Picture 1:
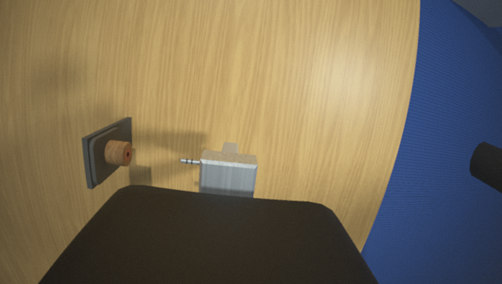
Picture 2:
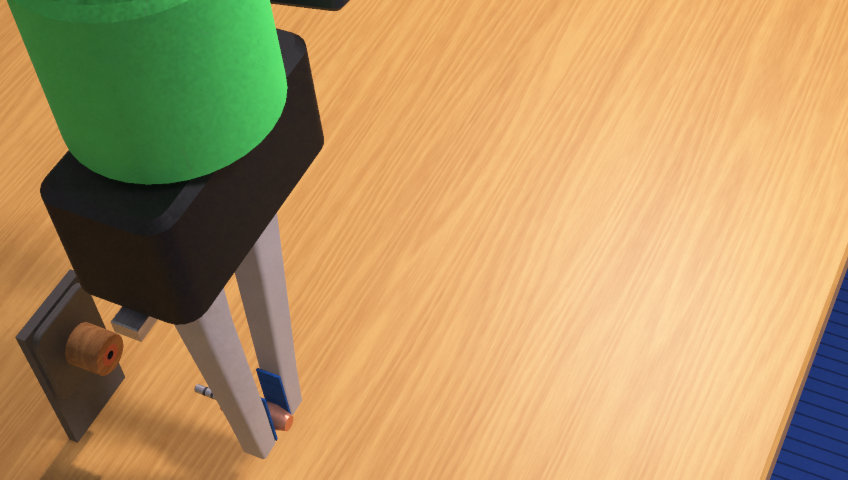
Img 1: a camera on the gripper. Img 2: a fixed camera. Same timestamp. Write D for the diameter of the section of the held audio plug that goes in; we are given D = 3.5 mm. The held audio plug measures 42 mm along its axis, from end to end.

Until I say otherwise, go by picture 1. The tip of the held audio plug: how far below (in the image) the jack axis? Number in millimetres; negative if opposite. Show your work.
Tip at x=180, y=160, jack at x=127, y=154
Gap along the axis ≈ 39.9 mm
Pushed straight in, it lands at x=128, y=153
Its miss has a component of 0.7 px toward the top of the picture
Scale that way ≈ 1.4 px/mm
Offset = 0.7 / 1.4 = 0.5 mm
Answer: -0.5
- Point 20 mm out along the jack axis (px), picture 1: x=153, y=157
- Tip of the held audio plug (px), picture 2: x=196, y=387
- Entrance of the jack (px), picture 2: x=110, y=355
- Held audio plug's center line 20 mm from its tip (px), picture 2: x=240, y=404
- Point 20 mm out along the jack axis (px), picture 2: x=152, y=371
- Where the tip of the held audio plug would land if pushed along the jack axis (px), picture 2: x=111, y=355
